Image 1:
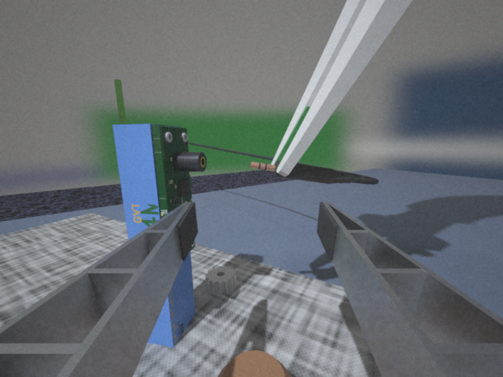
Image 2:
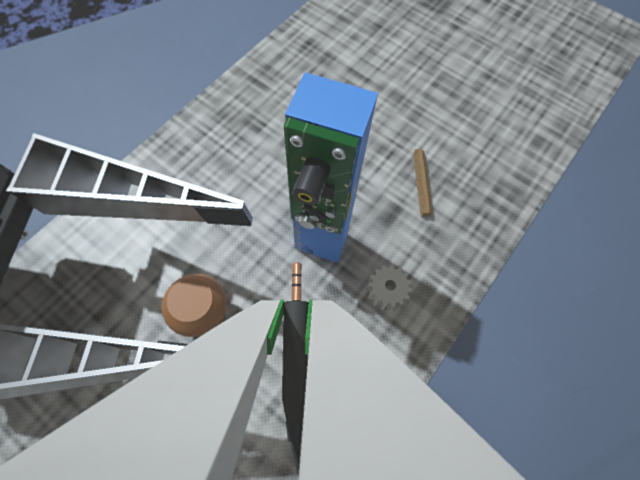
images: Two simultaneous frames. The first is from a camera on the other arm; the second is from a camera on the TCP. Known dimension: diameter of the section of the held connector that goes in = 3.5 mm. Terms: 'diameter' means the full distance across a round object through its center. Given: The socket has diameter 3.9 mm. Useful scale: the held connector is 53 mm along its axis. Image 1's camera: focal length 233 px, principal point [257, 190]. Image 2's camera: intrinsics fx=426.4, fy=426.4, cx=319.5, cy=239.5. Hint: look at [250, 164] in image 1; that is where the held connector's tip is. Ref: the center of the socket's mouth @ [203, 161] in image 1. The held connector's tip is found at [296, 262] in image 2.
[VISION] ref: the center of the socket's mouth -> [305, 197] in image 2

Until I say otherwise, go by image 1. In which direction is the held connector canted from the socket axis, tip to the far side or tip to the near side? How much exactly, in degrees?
near side, 20°
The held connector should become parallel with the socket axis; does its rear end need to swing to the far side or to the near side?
near side
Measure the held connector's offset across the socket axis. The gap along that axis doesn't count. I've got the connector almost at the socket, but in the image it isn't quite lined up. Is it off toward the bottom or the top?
bottom
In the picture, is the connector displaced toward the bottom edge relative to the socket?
Yes
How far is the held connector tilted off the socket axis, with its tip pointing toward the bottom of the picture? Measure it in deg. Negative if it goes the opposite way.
-8
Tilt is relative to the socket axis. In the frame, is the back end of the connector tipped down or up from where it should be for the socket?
down
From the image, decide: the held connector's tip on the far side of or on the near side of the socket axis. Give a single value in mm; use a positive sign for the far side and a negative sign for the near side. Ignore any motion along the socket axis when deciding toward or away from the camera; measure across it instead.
6.0
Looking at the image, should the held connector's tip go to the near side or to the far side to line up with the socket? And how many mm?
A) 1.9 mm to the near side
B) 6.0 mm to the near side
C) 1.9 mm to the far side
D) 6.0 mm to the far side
B
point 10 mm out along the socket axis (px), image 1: [220, 162]
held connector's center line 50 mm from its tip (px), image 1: [335, 177]
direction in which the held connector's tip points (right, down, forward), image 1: [-0.98, -0.13, -0.16]
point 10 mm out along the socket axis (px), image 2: [296, 219]
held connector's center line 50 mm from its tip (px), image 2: [295, 410]
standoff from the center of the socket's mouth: 25.1 mm
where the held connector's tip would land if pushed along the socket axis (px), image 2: [319, 204]
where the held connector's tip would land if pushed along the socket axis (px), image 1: [207, 164]
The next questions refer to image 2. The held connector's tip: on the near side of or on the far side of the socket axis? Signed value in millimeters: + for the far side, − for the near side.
0.9
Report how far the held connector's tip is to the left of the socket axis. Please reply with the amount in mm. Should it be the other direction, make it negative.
-6.0
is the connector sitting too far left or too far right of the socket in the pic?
too far right
